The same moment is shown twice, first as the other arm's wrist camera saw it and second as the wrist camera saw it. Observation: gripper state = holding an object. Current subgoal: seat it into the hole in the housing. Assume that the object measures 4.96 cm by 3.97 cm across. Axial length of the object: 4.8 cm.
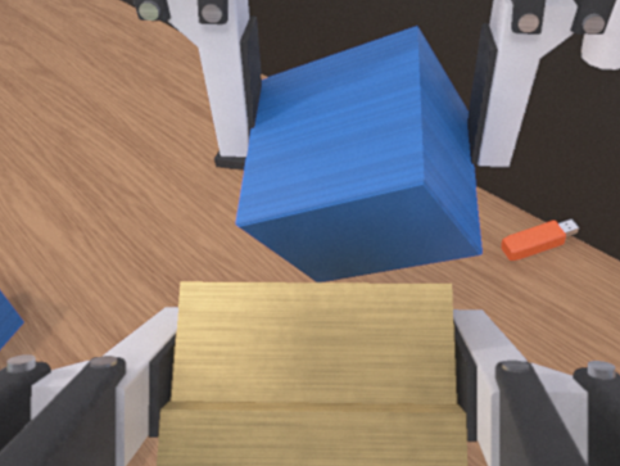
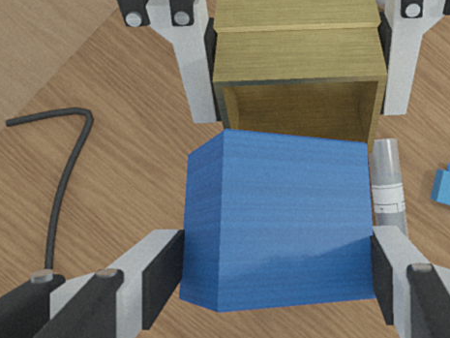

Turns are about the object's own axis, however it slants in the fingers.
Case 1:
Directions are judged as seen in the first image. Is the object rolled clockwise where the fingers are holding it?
No
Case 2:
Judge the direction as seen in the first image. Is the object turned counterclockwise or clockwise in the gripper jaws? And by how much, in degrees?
28 degrees counterclockwise
